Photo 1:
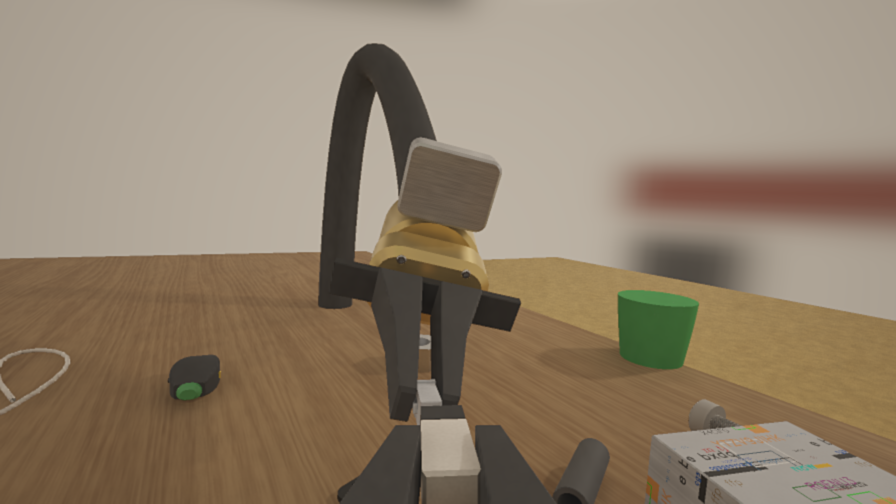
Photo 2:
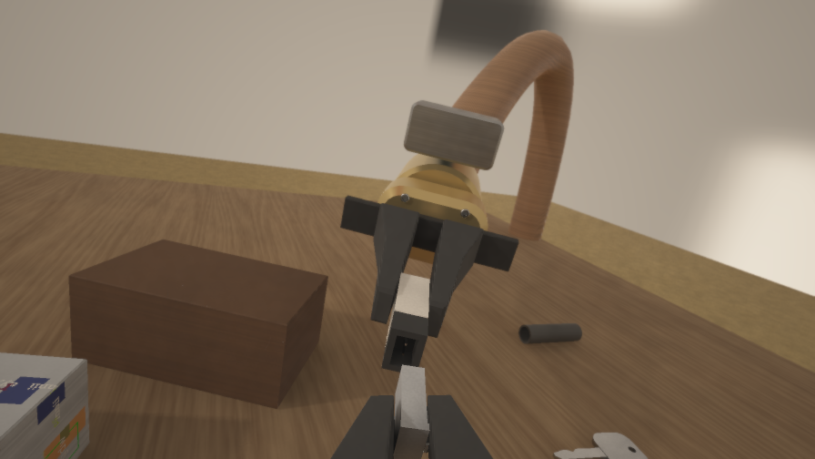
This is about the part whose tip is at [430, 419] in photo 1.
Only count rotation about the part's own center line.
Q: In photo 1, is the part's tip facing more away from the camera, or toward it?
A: toward
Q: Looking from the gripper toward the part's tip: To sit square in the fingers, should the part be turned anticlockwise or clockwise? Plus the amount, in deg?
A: 11° anticlockwise
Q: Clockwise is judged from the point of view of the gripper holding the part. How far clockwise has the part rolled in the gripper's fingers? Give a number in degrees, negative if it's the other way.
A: +11
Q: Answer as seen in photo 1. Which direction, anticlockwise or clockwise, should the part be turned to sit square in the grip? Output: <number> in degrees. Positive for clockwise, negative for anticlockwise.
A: +11
